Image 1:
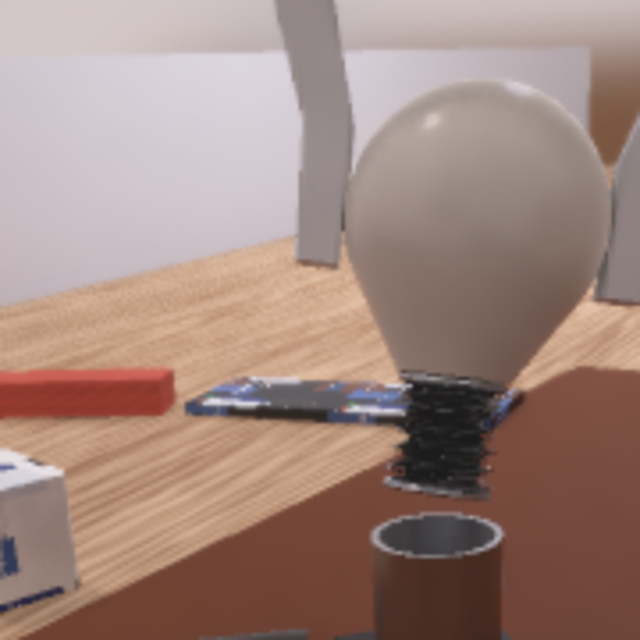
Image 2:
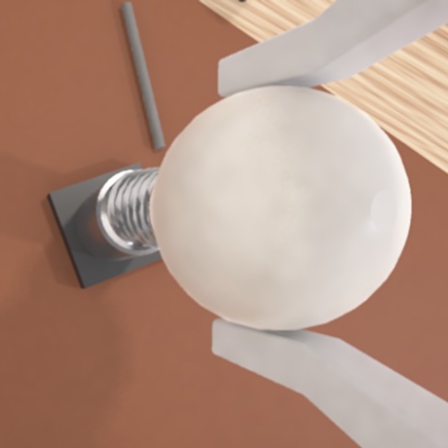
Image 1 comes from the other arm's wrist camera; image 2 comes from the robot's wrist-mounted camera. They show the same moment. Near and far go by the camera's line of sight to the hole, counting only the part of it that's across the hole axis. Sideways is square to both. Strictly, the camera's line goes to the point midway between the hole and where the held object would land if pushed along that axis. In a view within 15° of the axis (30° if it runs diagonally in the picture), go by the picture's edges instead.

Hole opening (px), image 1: (436, 534)
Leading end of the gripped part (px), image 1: (436, 493)
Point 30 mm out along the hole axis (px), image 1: (434, 408)
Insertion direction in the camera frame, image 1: [0.05, 0.91, 0.41]
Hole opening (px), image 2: (137, 212)
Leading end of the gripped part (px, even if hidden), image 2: (137, 207)
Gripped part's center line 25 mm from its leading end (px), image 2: (183, 208)
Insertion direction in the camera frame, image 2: [-0.24, 0.11, 0.96]
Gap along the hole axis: 11.3 mm
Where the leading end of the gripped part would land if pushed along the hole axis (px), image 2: (127, 212)
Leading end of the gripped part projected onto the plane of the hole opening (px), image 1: (437, 540)
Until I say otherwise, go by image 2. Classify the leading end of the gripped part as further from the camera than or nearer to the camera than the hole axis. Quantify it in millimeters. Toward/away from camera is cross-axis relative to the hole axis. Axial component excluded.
3.7 mm nearer
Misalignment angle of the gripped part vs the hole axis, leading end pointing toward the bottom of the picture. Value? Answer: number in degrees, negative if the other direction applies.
-14
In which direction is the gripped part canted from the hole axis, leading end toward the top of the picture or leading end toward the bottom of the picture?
Up
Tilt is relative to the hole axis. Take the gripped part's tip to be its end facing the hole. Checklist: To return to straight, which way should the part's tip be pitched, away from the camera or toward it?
The tip should be pitched 9° away from the camera.
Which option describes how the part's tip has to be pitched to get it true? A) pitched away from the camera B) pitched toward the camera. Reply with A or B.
A
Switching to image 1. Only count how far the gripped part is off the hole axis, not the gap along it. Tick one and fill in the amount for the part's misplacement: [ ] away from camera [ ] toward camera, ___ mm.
Toward camera, 4.0 mm
